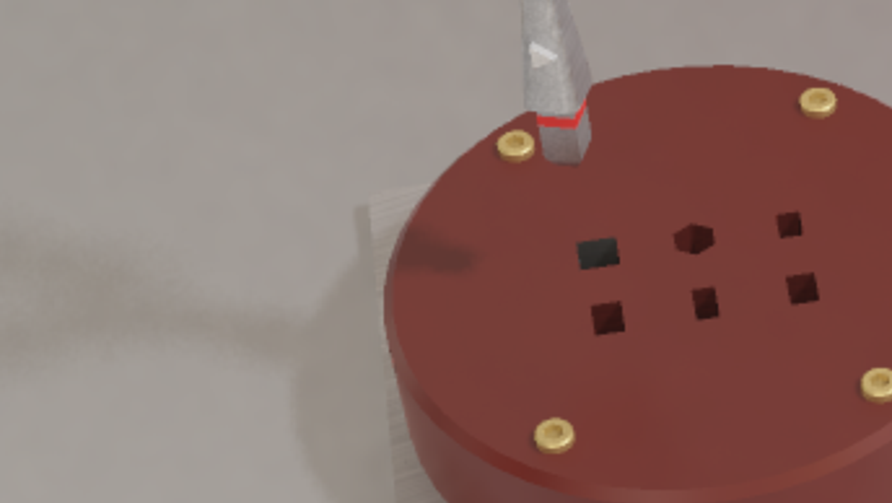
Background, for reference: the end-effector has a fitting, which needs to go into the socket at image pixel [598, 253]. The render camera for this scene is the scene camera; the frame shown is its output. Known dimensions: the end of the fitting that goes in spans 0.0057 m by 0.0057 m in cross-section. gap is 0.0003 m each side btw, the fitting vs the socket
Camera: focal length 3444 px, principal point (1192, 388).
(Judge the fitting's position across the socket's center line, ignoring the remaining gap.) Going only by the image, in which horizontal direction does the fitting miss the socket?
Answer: Leftward

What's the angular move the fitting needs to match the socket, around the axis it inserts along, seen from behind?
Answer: 21 degrees counterclockwise

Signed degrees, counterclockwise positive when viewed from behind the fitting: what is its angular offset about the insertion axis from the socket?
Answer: -21

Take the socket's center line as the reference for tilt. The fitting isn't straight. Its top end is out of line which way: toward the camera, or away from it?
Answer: away

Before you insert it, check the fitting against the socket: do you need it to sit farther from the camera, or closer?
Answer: Farther

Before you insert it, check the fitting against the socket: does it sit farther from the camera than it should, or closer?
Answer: Closer

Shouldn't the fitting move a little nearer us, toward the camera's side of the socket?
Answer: No
